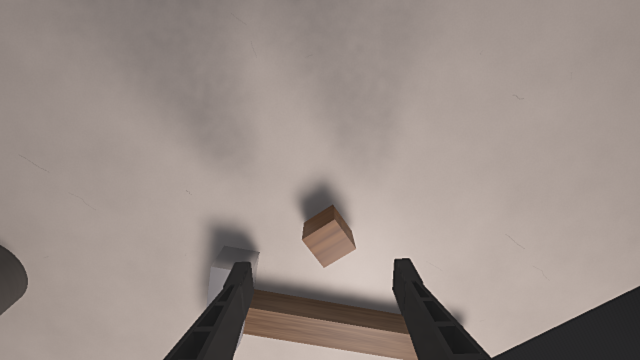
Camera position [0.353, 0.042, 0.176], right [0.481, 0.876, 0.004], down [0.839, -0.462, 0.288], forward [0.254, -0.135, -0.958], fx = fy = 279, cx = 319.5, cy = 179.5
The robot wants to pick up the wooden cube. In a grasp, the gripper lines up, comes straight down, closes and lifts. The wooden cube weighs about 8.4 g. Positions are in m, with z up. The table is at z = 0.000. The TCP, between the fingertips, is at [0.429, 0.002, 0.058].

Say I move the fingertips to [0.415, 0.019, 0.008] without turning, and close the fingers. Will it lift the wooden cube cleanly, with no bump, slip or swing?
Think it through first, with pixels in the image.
Open fingertips: [280, 202] and [387, 200]
Their height above the table: 0.008 m
Way in: clear.
The fingers overlap it by 0.016 m from their tips.
They meet a corner or a slope.
That's too steep for friction to hold.
Answer: No

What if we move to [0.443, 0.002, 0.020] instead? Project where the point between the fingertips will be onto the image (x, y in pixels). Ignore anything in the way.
[333, 256]

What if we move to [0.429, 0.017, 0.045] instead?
[345, 249]
